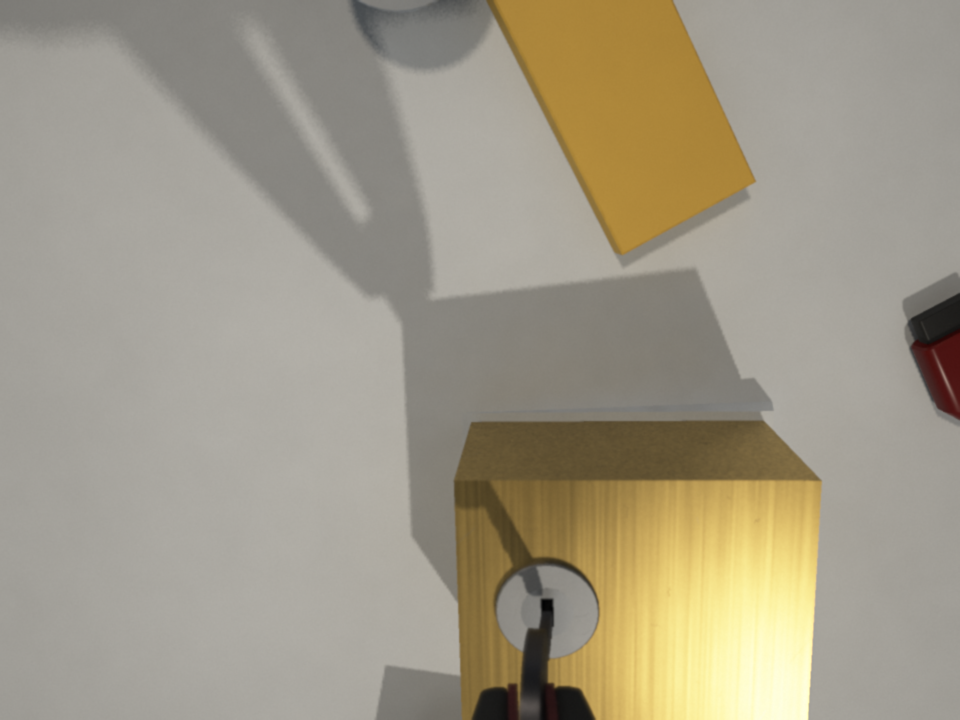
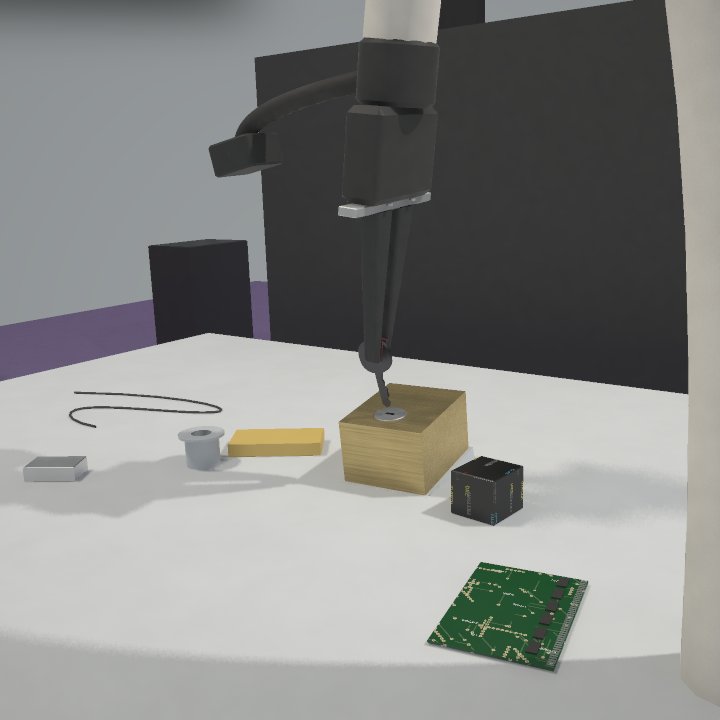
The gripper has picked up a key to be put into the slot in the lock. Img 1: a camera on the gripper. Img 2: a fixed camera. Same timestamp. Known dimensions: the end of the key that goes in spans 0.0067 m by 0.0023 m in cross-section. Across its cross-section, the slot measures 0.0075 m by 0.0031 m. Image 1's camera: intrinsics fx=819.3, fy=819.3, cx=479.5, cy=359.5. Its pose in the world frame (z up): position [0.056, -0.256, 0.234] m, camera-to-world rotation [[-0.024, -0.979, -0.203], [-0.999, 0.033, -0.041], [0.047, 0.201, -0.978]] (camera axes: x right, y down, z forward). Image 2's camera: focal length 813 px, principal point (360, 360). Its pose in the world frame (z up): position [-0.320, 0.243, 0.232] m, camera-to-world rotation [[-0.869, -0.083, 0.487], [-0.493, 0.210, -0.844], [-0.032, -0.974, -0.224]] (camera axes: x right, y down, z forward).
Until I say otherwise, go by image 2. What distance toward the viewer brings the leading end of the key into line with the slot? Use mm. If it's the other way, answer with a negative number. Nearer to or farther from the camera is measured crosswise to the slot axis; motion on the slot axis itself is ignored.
1

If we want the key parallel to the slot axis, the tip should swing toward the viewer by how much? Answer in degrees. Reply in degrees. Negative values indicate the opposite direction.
-1

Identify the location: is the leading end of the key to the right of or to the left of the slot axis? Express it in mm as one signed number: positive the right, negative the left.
-1

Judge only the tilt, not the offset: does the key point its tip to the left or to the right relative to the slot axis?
right

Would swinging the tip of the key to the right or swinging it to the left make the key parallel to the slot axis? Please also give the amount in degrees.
left, 9 deg
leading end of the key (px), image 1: (547, 620)
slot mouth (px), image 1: (547, 612)
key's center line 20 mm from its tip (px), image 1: (542, 657)
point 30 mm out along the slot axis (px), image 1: (548, 686)
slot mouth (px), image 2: (389, 413)
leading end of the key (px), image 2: (388, 406)
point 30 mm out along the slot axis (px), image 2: (386, 376)
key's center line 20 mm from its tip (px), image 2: (381, 382)
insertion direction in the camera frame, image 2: [0.09, 0.94, 0.32]
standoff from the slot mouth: 6 mm
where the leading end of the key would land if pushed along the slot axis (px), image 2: (388, 413)
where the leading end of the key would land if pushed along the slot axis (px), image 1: (547, 608)
